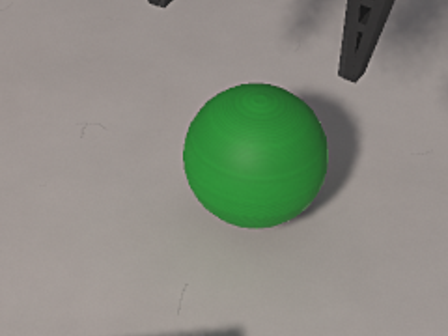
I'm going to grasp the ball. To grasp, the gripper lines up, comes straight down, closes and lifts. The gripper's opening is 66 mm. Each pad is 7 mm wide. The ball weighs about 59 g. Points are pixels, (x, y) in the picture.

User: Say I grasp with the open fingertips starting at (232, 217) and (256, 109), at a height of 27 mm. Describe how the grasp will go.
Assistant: It's held firmly, and lifts cleanly.
